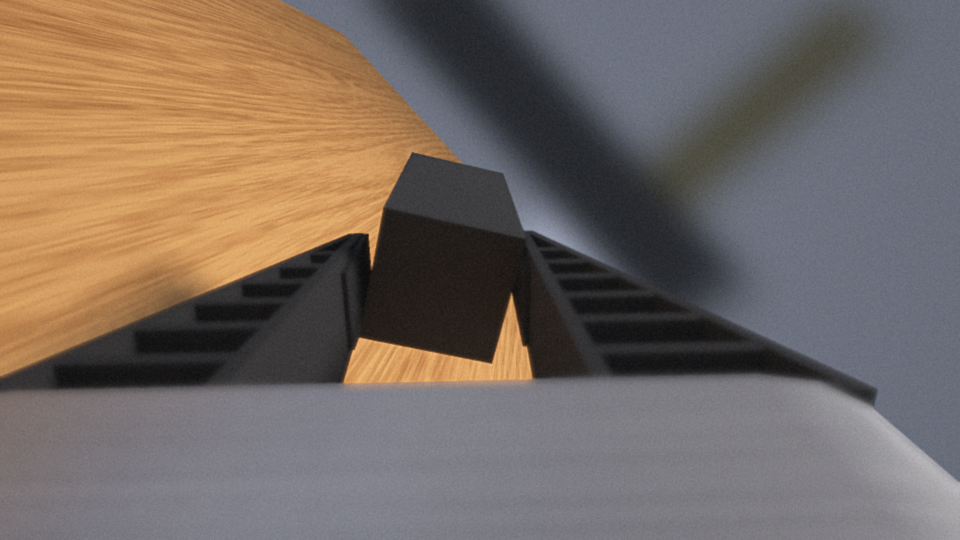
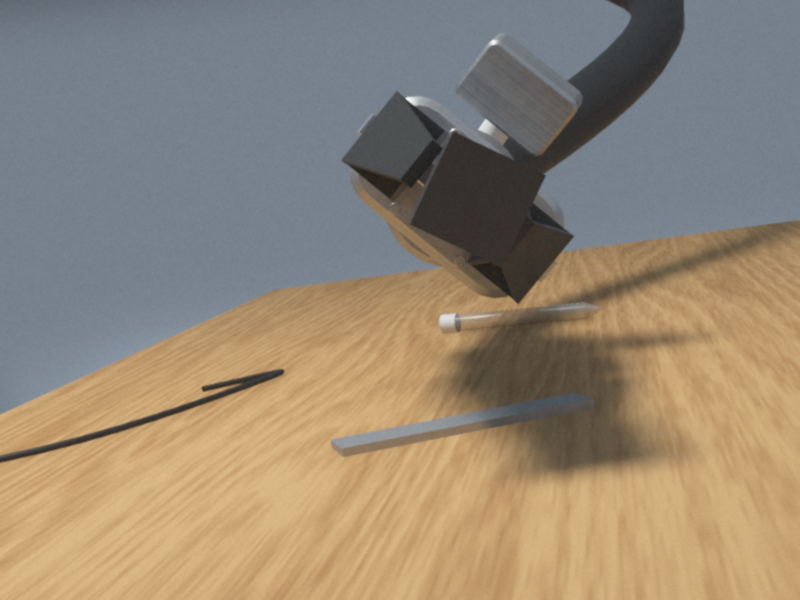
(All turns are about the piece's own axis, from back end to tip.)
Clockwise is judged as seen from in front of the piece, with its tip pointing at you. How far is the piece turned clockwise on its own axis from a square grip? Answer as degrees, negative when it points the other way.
-14
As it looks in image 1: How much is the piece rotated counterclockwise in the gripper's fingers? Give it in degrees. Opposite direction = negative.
-14
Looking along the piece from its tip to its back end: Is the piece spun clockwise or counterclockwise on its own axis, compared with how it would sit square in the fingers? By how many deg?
counterclockwise, 14°
